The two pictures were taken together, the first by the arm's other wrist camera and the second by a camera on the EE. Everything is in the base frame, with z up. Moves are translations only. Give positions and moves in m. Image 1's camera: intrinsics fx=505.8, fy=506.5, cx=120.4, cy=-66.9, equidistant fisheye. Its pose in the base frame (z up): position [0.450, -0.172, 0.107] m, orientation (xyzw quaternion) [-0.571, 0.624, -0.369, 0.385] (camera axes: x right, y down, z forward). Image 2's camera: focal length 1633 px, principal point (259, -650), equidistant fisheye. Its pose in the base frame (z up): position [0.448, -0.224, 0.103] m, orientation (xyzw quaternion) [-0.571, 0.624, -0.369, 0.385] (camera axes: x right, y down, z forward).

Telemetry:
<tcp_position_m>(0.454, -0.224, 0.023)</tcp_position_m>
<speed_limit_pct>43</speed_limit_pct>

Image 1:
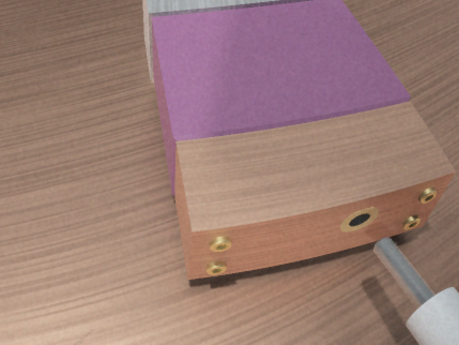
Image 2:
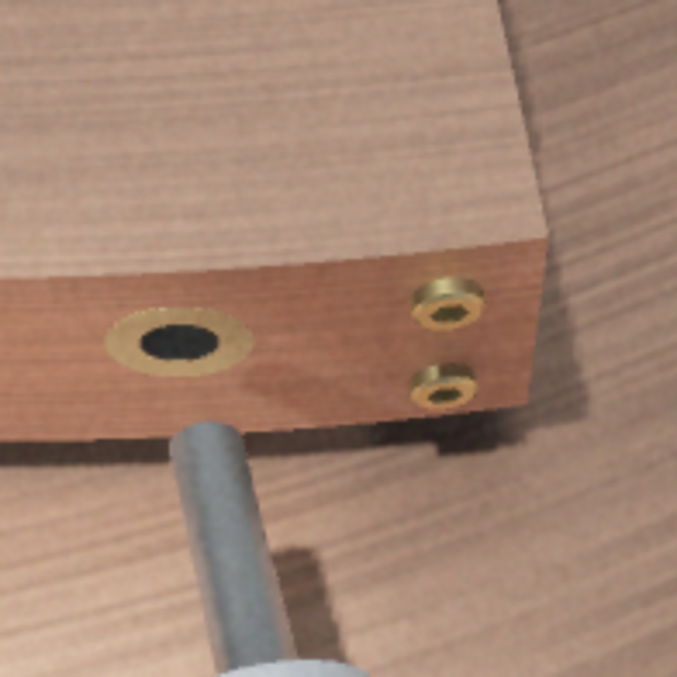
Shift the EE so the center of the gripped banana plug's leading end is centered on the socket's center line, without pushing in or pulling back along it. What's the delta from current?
(0.000, 0.001, -0.002)
